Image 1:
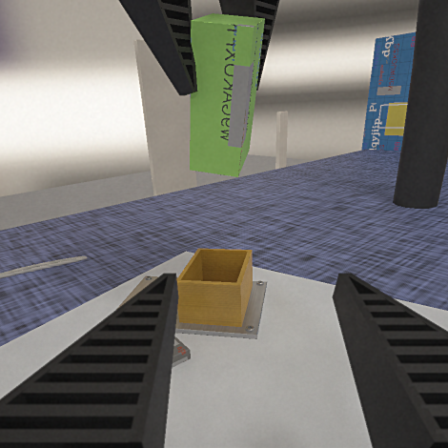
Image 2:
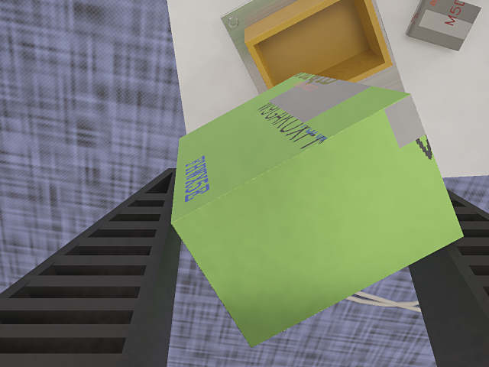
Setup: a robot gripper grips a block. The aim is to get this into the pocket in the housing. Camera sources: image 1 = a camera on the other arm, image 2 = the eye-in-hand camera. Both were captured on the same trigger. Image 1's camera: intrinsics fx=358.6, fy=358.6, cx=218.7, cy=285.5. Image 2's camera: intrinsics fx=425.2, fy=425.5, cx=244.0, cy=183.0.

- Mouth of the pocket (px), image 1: (216, 264)
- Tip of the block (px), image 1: (221, 159)
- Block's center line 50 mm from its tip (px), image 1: (226, 82)
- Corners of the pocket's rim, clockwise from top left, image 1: (200, 249), (247, 250), (236, 282), (180, 279)
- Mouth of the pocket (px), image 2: (319, 54)
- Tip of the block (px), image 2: (259, 144)
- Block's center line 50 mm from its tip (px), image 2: (288, 182)
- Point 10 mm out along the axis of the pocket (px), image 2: (323, 59)
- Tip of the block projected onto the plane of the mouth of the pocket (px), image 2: (255, 86)
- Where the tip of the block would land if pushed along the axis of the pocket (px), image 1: (225, 246)

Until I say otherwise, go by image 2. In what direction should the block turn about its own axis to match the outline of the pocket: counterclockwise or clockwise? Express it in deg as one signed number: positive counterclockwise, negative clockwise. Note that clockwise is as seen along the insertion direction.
0

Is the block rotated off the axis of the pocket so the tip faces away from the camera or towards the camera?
Away

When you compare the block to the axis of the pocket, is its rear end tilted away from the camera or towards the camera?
Towards

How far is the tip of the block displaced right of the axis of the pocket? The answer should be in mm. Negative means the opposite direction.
-35.6

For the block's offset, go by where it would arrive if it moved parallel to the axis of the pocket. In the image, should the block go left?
No

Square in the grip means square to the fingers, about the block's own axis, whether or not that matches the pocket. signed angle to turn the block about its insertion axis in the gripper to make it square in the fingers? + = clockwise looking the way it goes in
+28°

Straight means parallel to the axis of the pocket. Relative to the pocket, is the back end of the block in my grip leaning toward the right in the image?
Yes

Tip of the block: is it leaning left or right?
Left.

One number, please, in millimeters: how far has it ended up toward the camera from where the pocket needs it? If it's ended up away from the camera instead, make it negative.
-5.6 mm

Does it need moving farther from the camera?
No.

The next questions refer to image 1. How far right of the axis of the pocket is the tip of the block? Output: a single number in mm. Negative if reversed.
+7.2

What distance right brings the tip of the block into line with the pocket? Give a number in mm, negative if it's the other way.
-7.2
